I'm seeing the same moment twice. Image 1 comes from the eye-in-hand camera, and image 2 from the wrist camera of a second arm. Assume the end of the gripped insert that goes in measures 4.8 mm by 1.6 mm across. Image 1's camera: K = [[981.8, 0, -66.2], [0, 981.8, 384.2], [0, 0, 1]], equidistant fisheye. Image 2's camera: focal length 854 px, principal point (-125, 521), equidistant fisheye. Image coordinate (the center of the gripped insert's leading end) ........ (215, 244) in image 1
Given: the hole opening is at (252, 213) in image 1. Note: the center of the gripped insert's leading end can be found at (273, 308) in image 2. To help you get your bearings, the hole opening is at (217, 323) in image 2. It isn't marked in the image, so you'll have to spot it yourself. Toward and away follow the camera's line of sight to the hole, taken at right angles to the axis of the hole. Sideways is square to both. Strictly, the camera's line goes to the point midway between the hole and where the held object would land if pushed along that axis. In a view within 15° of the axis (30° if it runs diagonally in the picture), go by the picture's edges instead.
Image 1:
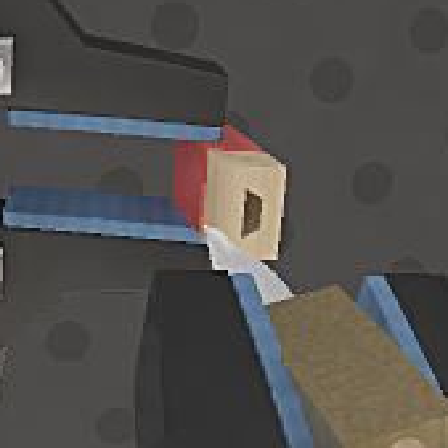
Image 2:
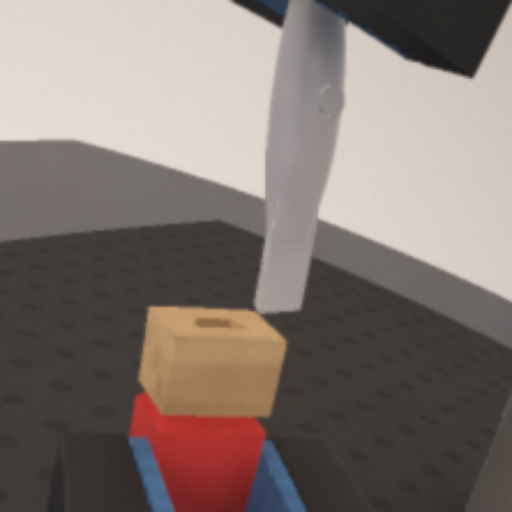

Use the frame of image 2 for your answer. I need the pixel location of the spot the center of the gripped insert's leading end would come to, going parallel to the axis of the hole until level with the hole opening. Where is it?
(265, 347)
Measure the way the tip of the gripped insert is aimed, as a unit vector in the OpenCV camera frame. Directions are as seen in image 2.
[0.01, 0.82, 0.58]
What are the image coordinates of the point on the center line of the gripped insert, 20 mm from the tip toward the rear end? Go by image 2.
(311, 61)
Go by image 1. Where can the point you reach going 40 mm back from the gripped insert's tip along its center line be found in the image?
(363, 435)
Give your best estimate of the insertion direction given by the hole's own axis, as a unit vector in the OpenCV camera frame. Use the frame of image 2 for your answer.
[0.01, 0.82, 0.58]
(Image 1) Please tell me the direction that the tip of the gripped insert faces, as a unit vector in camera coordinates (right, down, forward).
[0.00, -0.45, 0.89]
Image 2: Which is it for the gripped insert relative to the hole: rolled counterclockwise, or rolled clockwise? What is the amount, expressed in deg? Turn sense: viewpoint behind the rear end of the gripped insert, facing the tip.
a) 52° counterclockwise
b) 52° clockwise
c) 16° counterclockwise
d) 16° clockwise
c
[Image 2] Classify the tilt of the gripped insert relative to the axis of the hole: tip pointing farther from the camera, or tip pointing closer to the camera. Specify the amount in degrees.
0°
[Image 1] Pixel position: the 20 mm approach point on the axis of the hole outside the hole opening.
(318, 280)
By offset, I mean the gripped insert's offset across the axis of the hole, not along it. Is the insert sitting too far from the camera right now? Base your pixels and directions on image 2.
No
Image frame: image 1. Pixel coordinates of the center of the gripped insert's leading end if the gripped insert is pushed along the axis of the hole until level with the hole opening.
(206, 233)
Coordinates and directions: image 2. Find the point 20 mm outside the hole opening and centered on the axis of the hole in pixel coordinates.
(250, 92)
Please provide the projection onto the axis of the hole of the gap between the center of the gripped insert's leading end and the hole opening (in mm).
3.5 mm
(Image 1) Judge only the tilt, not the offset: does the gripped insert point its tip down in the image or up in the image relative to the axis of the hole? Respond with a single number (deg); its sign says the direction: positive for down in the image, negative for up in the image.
0
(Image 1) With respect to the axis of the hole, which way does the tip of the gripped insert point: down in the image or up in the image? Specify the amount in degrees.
0°
